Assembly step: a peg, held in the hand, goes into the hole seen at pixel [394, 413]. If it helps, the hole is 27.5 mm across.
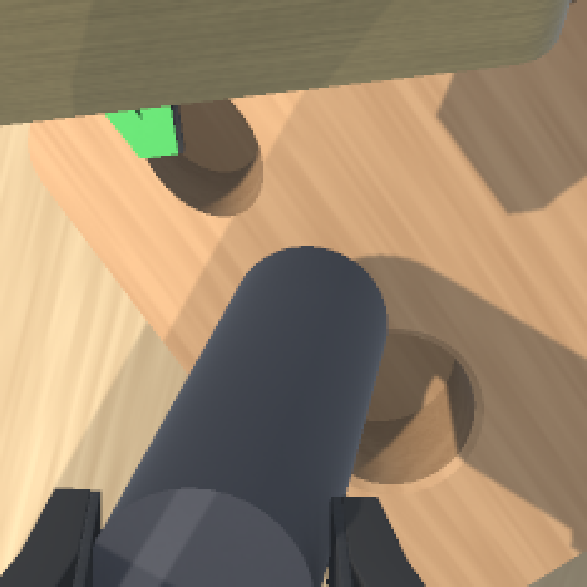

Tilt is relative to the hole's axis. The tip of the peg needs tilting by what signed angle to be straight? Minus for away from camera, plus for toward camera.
+3°
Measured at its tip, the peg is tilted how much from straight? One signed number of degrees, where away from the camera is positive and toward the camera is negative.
+3°
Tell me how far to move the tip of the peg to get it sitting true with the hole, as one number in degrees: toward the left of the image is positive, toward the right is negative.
9°
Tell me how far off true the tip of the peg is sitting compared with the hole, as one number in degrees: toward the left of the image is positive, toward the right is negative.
-9°
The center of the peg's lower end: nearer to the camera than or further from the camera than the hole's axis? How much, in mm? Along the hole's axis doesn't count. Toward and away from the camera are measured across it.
25 mm nearer
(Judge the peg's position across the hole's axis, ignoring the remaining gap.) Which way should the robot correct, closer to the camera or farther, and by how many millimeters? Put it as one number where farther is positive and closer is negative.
+25 mm
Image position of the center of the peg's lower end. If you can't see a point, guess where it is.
[308, 322]
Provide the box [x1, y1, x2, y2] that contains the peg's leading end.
[231, 246, 387, 395]
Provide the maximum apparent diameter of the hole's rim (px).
163
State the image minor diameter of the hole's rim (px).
150
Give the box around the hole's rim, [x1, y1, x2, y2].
[312, 336, 475, 487]
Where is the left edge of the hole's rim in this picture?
[314, 426]
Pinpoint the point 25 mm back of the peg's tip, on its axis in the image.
[287, 375]
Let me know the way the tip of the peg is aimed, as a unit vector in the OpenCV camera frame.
[0.18, -0.29, 0.94]
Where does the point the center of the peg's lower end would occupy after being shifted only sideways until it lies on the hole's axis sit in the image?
[403, 453]
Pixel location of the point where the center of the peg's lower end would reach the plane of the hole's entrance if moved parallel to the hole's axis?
[304, 287]
